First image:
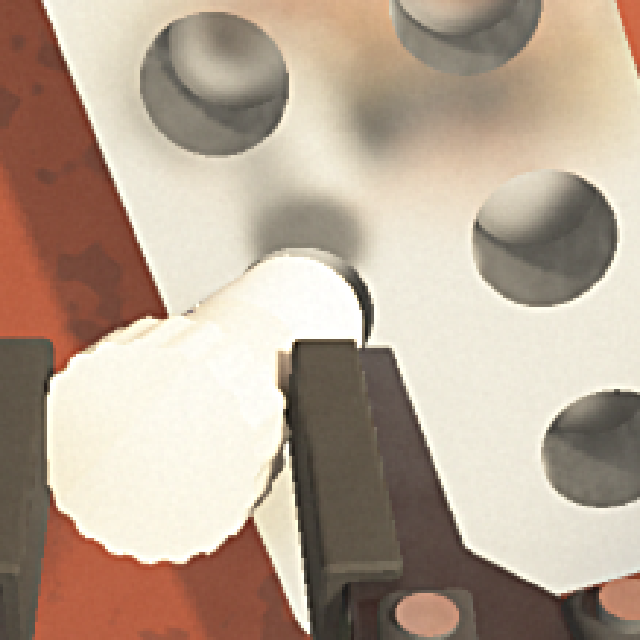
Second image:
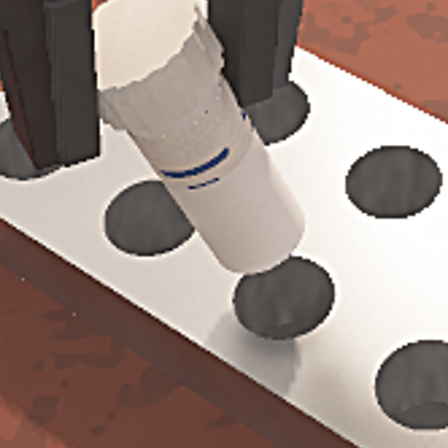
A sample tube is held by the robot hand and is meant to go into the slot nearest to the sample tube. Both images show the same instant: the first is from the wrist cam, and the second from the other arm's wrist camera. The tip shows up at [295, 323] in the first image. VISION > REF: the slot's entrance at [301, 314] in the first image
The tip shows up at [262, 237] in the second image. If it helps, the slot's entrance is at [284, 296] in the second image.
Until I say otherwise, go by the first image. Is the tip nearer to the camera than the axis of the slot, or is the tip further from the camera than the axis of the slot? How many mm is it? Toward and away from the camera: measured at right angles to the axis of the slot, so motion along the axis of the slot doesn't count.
Nearer, 4 mm
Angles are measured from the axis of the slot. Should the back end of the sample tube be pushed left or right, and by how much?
Right, 13°
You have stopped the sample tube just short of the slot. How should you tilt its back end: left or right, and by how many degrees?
Right, 13°
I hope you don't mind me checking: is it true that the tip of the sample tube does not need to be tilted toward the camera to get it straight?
No
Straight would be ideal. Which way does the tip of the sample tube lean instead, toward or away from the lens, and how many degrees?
Away from the lens, 8°
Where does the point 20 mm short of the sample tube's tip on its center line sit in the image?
[242, 370]
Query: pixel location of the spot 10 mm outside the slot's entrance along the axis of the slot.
[295, 348]
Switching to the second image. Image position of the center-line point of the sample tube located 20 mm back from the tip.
[212, 160]
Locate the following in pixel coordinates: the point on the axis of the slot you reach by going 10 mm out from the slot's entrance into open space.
[275, 262]
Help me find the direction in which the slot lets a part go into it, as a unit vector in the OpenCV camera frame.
[0.06, 0.51, 0.86]
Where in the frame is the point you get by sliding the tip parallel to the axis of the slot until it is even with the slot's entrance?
[272, 280]
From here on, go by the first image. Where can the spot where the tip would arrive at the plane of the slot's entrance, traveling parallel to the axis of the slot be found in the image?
[303, 283]
